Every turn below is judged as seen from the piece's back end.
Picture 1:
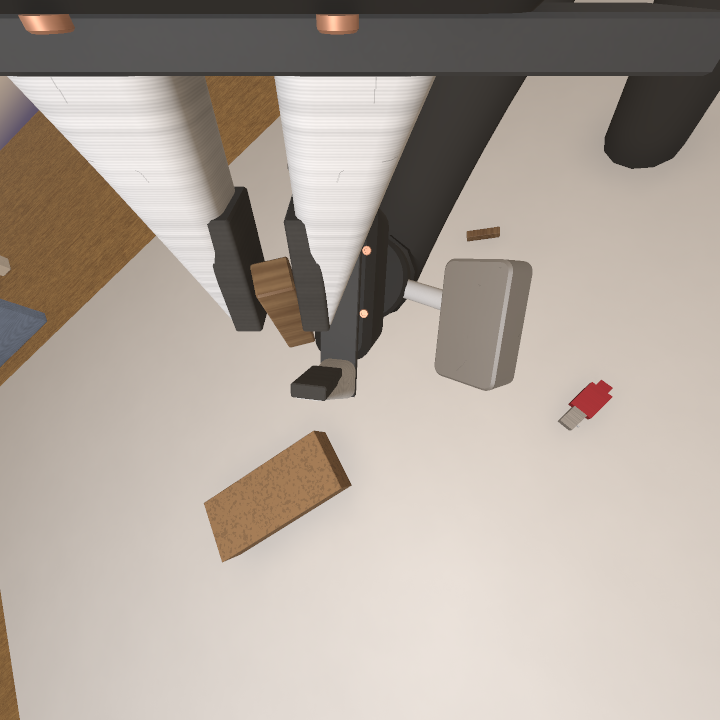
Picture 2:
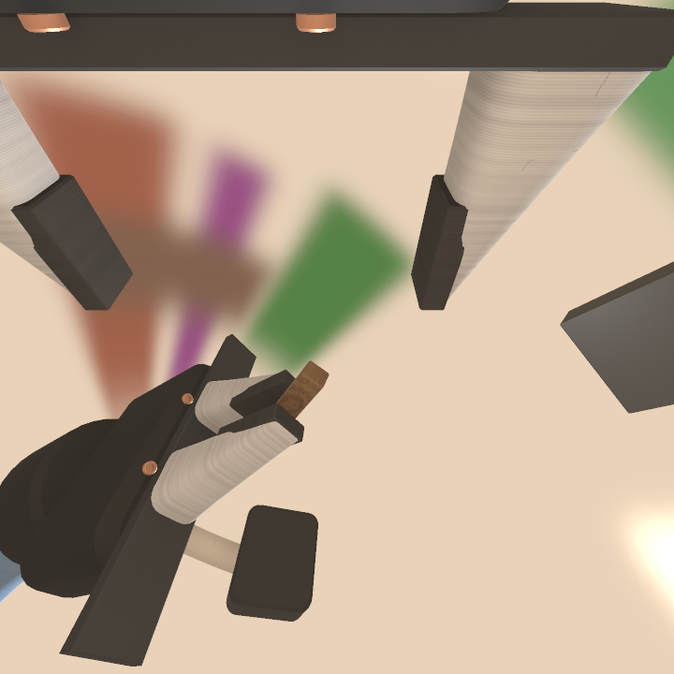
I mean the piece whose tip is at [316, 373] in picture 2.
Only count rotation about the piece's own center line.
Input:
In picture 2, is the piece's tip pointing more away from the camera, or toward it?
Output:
toward

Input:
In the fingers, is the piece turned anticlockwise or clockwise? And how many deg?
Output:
15° anticlockwise

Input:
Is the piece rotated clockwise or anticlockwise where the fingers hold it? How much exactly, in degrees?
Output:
15° anticlockwise
